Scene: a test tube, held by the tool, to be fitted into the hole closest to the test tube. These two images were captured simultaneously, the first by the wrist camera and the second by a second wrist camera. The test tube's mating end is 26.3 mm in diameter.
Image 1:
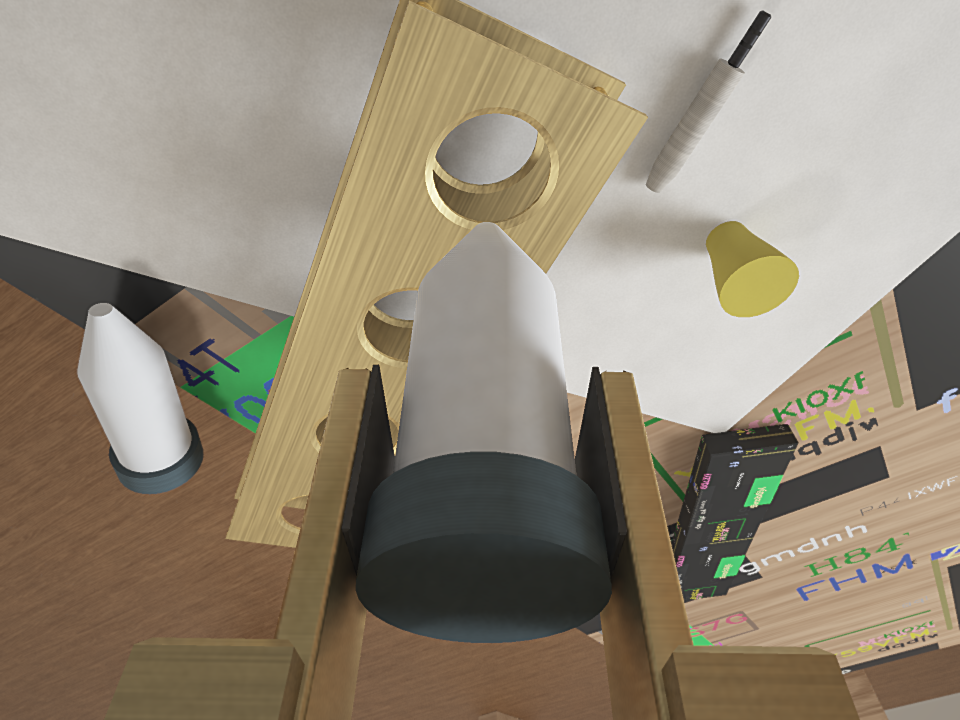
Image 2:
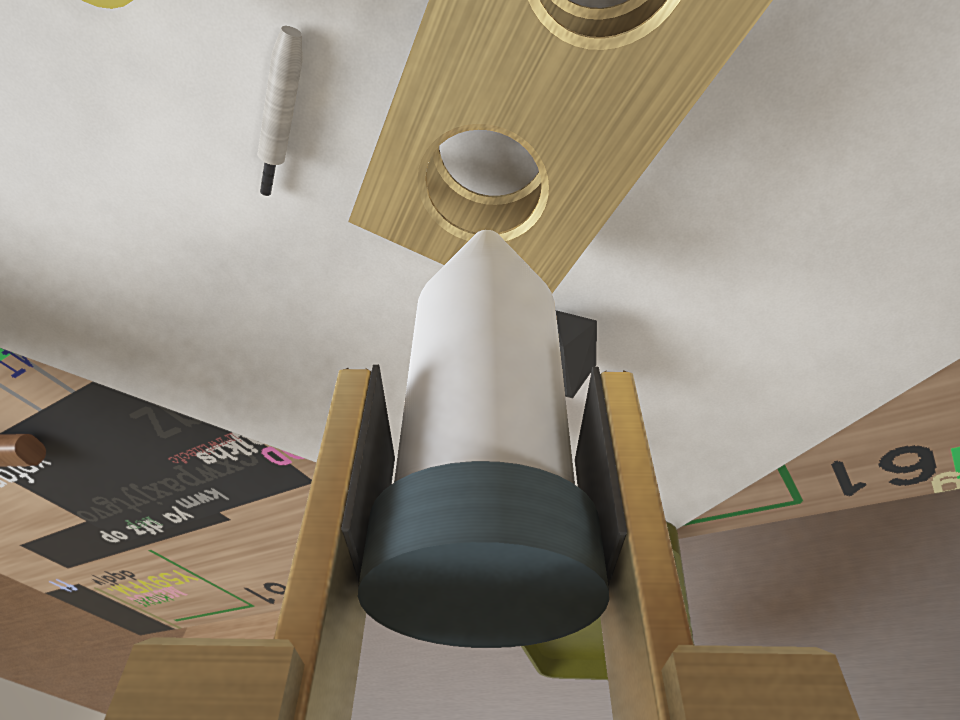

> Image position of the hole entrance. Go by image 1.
[492, 174]
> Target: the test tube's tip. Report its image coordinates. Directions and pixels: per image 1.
[486, 235]
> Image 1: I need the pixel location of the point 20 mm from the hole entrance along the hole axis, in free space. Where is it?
[502, 219]
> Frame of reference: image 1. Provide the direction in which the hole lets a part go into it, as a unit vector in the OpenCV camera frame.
[-0.09, -0.71, 0.70]
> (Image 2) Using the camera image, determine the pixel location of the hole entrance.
[482, 188]
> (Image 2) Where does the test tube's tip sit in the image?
[486, 242]
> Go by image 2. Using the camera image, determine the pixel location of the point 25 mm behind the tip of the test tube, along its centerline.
[486, 319]
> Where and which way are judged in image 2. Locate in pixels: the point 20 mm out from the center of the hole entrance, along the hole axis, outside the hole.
[472, 234]
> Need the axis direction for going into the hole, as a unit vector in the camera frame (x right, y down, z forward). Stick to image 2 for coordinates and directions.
[0.12, -0.71, 0.69]
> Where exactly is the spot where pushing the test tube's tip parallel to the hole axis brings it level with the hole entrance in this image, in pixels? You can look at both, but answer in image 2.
[498, 185]
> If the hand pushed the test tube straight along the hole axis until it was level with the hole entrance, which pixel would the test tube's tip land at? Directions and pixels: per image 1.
[476, 178]
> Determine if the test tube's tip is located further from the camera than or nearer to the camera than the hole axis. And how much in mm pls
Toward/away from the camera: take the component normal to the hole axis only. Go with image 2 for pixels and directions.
2 mm nearer
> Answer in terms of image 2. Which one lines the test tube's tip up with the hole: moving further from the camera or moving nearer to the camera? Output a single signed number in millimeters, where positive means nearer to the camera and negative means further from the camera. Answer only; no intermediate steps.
-2
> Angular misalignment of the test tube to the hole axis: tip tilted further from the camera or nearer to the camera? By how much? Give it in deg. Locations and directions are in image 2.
1° further
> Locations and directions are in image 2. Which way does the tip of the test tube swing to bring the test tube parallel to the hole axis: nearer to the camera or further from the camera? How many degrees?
1° nearer
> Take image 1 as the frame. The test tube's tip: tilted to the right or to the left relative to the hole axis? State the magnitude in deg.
6° right
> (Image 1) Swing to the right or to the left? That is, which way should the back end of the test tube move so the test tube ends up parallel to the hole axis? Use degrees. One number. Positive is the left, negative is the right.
-6
